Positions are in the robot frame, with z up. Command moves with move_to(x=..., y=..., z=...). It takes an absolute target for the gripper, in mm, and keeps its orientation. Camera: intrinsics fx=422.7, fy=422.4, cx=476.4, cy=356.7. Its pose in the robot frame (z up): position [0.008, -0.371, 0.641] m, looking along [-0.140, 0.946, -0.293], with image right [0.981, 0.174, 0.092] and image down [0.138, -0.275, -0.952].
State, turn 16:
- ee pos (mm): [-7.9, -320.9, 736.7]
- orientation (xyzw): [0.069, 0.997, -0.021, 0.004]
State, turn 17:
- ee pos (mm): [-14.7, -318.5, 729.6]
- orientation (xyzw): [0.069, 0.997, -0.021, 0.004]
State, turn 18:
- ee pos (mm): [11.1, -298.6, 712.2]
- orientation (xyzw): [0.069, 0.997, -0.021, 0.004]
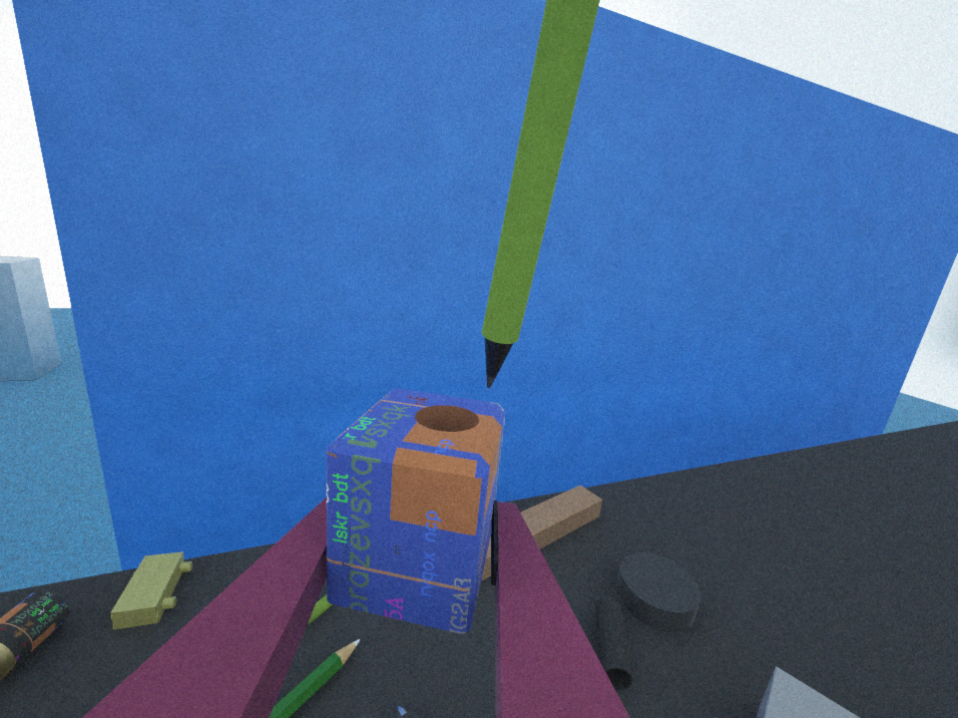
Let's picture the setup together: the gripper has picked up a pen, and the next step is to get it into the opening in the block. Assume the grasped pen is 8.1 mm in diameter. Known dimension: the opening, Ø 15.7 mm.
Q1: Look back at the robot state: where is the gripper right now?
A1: [11.1, -298.6, 712.2]
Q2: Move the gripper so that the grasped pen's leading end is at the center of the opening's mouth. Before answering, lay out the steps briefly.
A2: Now at [11.1, -298.6, 712.2]
Move by [-9.5, 1.6, -10.0]
x: 11.1 - 9.5 = 1.6
y: -298.6 + 1.6 = -297.0
z: 712.2 - 10.0 = 702.2
Final answer: move_to(x=1.6, y=-297.0, z=702.2)
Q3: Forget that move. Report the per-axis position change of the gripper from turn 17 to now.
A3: [25.8, 19.9, -17.4]
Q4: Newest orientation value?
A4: [0.069, 0.997, -0.021, 0.004]
